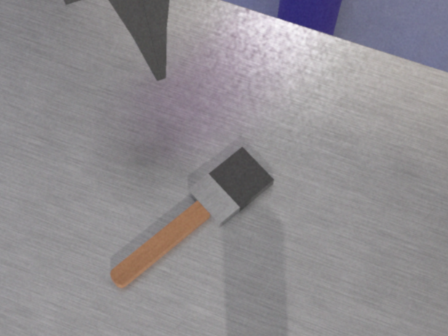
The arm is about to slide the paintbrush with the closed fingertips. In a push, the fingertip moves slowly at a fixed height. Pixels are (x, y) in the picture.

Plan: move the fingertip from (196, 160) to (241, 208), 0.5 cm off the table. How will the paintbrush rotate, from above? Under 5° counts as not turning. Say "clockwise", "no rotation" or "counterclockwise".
clockwise
